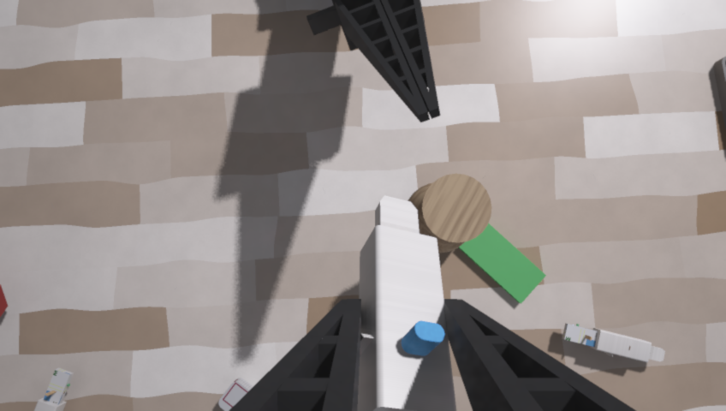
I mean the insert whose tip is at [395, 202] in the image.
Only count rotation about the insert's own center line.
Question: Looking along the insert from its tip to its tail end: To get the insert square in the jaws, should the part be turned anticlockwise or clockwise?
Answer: Clockwise

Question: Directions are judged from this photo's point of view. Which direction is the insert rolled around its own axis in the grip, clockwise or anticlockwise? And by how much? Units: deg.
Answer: Clockwise, 20°

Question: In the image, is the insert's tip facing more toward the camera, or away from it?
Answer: Away

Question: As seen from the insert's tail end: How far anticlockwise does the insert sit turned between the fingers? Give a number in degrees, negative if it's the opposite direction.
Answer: -20
